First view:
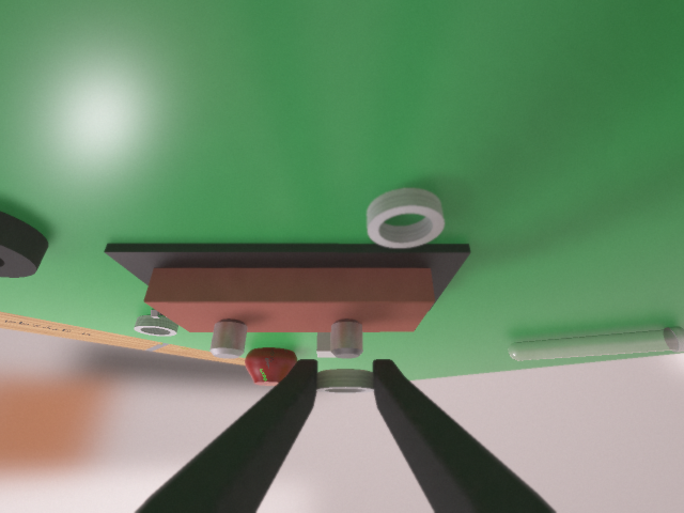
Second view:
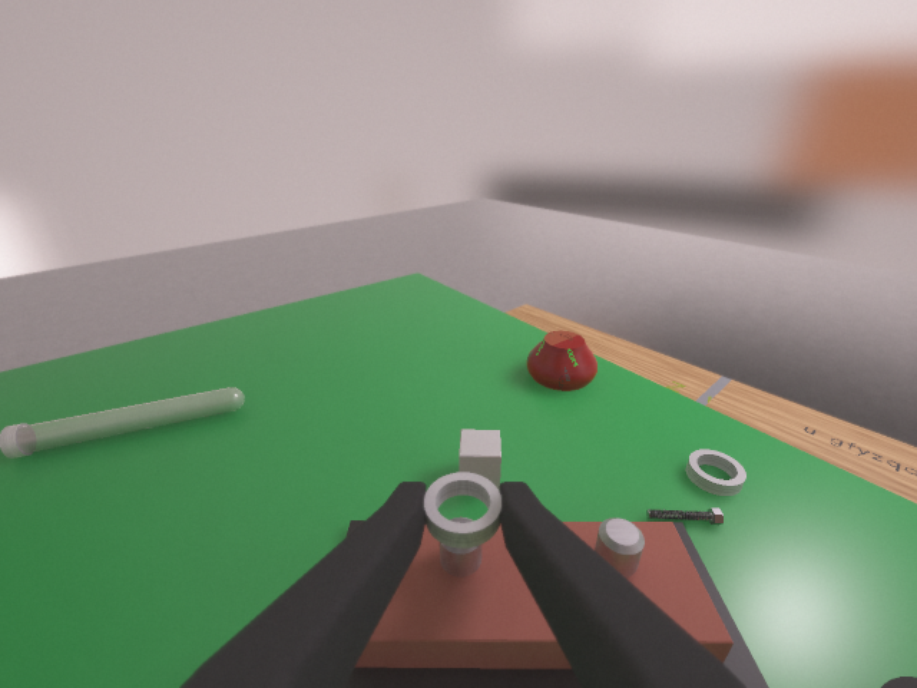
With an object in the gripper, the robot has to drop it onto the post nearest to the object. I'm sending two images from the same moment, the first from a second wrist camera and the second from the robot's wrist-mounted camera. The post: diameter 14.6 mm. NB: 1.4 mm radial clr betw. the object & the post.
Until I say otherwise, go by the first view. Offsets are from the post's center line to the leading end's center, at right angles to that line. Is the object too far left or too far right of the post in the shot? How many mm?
Left, 0.8 mm
